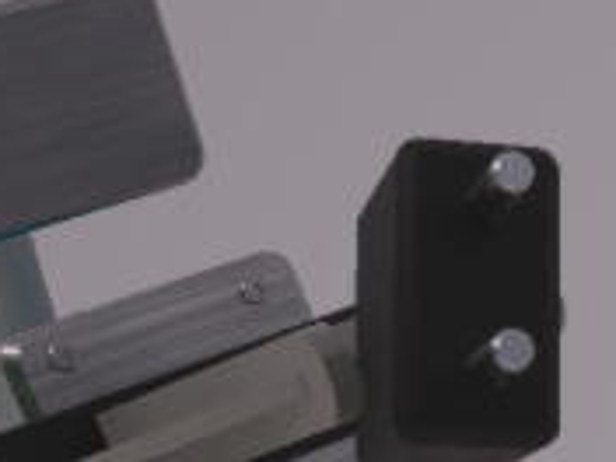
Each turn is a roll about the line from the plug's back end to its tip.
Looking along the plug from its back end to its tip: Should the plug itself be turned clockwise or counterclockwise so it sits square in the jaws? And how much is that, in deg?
Clockwise, 25°

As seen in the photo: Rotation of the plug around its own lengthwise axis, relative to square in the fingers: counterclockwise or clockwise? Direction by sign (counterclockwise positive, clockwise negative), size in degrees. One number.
-25

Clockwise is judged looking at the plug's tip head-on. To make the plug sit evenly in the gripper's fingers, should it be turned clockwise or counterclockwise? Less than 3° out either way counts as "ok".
Counterclockwise

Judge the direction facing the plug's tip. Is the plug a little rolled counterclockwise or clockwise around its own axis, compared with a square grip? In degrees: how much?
Clockwise, 25°
